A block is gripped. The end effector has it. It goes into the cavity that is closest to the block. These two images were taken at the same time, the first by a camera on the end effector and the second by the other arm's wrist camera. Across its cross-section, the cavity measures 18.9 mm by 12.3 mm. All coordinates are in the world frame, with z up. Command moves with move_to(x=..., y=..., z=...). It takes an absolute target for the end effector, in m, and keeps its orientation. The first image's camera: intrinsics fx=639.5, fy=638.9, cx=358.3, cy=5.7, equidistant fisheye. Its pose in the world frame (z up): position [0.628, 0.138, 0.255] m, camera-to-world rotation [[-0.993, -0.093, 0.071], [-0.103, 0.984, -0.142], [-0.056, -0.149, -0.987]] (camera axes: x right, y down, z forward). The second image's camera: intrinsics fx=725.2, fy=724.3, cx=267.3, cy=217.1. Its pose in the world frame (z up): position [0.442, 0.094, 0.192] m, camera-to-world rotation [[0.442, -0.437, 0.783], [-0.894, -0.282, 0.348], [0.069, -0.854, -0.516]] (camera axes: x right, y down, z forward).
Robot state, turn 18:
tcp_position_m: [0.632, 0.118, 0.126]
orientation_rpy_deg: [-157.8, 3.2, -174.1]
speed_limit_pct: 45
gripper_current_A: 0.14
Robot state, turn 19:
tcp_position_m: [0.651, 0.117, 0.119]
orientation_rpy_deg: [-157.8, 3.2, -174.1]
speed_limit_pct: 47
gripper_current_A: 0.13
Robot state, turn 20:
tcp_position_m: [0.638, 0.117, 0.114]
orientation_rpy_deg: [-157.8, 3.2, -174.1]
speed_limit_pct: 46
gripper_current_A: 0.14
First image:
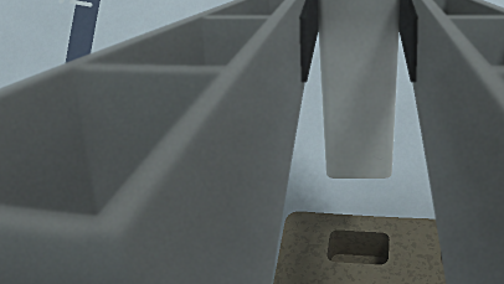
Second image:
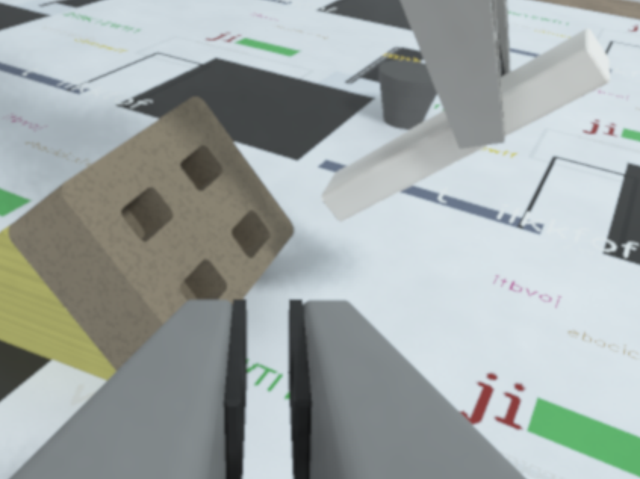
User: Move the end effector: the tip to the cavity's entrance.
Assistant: move_to(x=0.636, y=0.146, z=0.091)
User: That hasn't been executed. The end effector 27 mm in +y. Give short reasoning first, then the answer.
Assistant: Now at [0.638, 0.117, 0.114]
Move by [0.000, 0.027, 0.000]
x: 0.638 + 0.000 = 0.638
y: 0.117 + 0.027 = 0.144
z: 0.114 + 0.000 = 0.114
Final answer: move_to(x=0.638, y=0.144, z=0.114)
